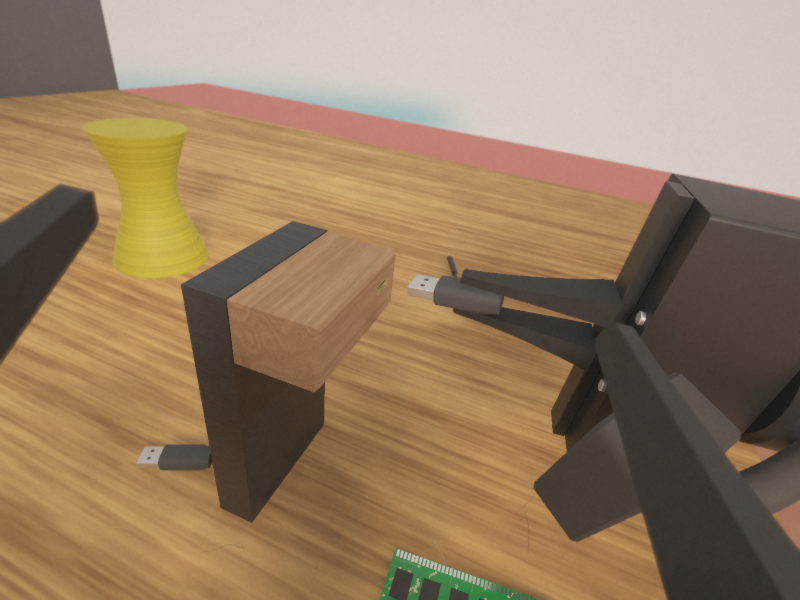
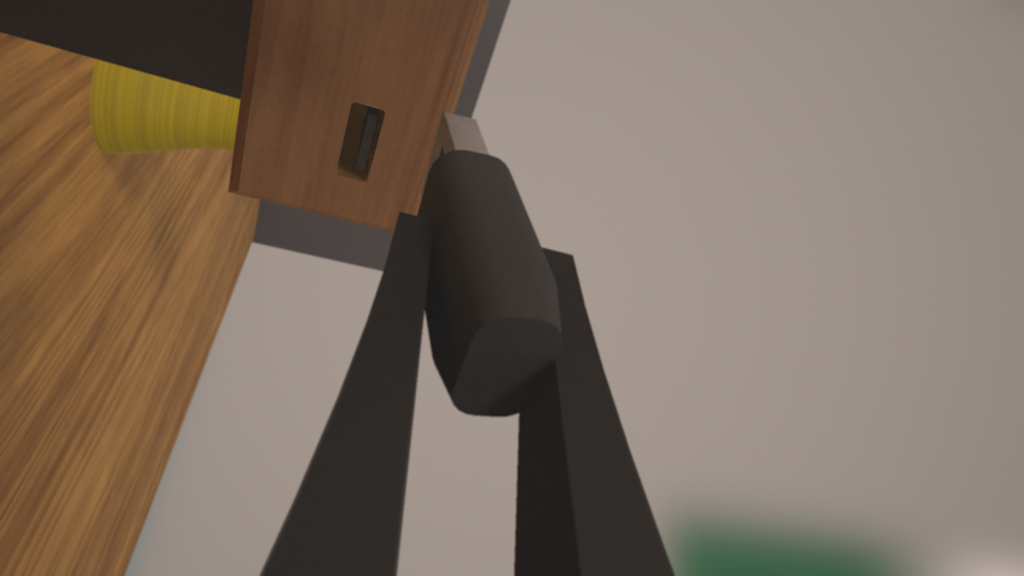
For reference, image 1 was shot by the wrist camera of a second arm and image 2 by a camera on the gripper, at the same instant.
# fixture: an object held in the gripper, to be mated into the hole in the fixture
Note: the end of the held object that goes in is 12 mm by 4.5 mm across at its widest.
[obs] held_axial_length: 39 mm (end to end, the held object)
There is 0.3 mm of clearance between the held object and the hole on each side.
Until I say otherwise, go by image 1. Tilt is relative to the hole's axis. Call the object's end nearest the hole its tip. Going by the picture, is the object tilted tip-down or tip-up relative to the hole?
tip-down
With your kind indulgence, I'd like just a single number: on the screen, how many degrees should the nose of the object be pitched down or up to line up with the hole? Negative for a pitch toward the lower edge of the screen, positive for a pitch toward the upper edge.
+5°
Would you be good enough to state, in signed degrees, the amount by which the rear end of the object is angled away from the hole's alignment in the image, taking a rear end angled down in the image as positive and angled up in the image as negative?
-5°
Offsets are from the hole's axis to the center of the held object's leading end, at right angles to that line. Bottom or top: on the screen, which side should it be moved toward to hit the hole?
bottom
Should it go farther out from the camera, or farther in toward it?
Farther out from the camera, 13.6 mm.
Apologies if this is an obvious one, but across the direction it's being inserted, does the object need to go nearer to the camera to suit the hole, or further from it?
further
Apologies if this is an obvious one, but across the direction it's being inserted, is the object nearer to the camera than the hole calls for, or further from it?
nearer
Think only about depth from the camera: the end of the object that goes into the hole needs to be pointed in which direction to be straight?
Toward the camera
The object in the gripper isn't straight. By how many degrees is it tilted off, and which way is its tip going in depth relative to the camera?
3°, tip away from the camera
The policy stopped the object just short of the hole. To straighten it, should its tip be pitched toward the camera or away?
Its tip should be pitched toward the camera.
